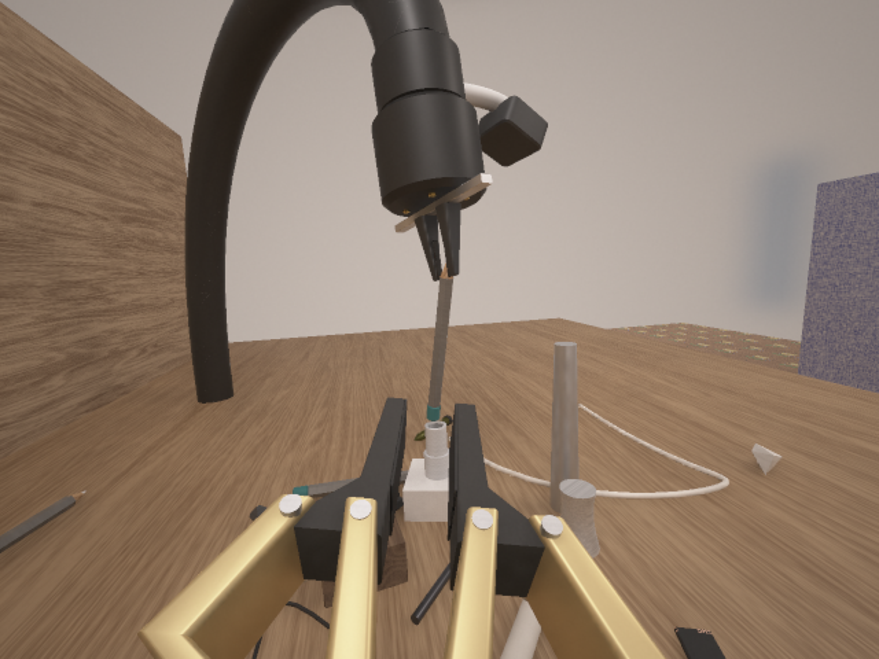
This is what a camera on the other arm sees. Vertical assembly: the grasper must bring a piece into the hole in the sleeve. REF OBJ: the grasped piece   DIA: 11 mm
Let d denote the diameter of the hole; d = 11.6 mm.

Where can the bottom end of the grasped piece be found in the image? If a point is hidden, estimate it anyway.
(432, 418)
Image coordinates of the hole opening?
(435, 425)
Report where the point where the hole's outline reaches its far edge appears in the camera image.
(435, 422)
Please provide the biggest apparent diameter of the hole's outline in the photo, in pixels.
14 px
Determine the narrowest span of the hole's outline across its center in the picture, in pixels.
6 px
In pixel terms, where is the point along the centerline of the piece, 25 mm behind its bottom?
(435, 390)
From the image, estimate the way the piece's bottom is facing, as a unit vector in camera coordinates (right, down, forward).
[-0.09, 0.94, 0.34]
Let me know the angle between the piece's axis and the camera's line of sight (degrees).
57°
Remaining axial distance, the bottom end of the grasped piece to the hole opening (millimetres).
5.5 mm
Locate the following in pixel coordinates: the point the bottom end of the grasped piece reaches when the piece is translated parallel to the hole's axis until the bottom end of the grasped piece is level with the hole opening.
(433, 424)
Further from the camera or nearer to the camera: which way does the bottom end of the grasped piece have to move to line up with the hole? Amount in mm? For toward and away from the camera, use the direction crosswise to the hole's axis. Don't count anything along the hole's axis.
Hard to tell from this view: somewhere between 3.0 mm nearer and 9.0 mm further. A closer look or another angle would help.
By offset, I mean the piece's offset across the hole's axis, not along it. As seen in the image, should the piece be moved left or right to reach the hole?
Right
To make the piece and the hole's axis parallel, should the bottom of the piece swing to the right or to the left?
right
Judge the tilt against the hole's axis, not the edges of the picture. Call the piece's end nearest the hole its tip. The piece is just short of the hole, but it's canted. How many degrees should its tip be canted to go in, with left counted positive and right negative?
-7°
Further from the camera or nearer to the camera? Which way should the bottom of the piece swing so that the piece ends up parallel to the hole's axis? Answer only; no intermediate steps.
nearer
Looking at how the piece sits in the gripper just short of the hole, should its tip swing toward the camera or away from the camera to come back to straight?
Its tip should swing 11° toward the camera.
